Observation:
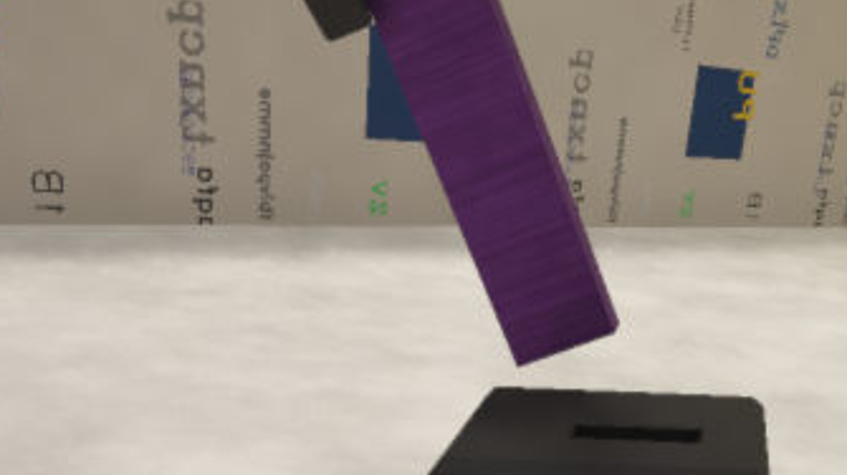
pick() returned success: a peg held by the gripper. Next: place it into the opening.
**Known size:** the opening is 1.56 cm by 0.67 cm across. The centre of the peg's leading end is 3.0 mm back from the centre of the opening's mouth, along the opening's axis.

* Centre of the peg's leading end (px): (569, 345)
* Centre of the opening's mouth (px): (636, 431)
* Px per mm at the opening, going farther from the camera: 2.4
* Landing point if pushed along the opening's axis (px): (569, 365)
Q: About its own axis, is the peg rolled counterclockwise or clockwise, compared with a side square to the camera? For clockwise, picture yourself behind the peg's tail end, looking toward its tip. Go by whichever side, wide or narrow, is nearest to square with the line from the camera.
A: Clockwise
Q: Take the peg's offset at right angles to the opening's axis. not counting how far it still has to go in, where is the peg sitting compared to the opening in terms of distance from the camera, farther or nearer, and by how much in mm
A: farther, 33.4 mm
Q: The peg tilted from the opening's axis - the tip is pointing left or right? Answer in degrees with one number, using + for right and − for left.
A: +22
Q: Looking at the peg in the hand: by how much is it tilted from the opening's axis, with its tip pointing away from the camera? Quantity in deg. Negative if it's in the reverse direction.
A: -2
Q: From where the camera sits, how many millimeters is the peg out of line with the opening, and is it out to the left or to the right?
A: 9.1 mm, to the left
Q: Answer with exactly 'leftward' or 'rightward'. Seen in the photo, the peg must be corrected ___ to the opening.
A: rightward
